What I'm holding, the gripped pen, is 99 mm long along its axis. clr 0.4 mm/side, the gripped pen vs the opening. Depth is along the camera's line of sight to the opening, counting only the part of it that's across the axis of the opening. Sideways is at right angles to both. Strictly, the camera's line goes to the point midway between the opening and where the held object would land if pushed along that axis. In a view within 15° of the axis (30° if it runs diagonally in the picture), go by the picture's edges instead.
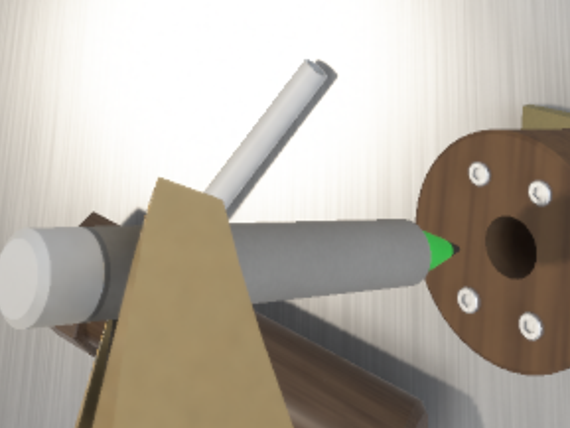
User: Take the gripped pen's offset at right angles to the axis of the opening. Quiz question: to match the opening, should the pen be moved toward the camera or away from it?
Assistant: Toward it

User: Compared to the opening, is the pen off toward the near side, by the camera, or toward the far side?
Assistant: Toward the far side, 1.6 mm.

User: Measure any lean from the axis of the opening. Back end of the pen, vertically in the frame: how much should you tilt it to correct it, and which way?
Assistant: 3°, down

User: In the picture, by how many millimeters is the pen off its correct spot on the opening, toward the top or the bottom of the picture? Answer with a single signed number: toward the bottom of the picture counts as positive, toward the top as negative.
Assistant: -1.3 mm

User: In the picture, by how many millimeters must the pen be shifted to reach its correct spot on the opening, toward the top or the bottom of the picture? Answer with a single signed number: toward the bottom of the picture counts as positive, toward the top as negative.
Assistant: +1.3 mm

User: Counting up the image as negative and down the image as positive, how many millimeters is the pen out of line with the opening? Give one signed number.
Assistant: -1.3 mm
